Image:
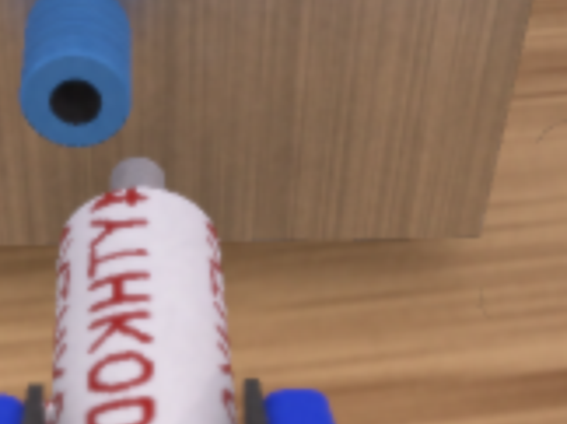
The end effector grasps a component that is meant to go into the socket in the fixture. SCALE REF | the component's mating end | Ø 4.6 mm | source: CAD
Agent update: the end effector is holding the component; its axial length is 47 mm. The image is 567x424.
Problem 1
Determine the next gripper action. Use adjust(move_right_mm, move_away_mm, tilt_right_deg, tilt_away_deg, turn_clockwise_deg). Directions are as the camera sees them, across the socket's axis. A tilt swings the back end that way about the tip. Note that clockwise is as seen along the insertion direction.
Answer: adjust(-5.4, 0.2, 0, -2, 0)

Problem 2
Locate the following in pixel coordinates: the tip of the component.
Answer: [137, 178]

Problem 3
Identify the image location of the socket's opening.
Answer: [75, 102]

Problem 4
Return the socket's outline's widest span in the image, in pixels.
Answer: 53 px

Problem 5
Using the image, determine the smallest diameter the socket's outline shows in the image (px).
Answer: 46 px

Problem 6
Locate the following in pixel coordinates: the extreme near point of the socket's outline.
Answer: [75, 78]

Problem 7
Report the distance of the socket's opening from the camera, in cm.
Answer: 12.3 cm

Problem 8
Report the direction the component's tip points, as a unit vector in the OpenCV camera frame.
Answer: [-0.03, -0.77, 0.64]

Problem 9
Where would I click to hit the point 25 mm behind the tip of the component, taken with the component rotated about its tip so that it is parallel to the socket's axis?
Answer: [140, 389]

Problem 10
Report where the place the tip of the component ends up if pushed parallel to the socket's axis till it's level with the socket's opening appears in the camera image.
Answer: [136, 101]
